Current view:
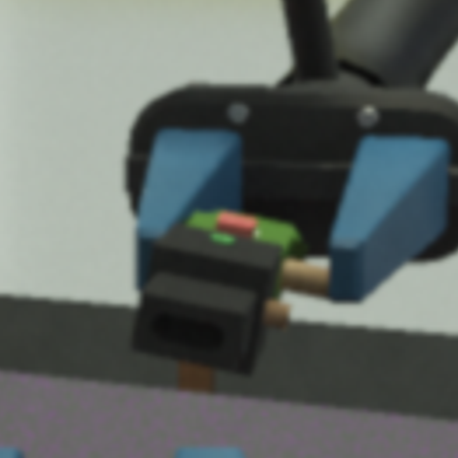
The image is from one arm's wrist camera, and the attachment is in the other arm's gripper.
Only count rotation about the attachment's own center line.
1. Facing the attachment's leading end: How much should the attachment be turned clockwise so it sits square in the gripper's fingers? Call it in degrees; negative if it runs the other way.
-9

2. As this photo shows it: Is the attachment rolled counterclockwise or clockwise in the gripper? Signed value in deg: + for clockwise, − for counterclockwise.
9

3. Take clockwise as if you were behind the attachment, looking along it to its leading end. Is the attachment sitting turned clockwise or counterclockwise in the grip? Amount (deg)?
counterclockwise, 9°

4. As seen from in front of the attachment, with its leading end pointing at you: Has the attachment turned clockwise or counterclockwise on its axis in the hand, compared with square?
clockwise
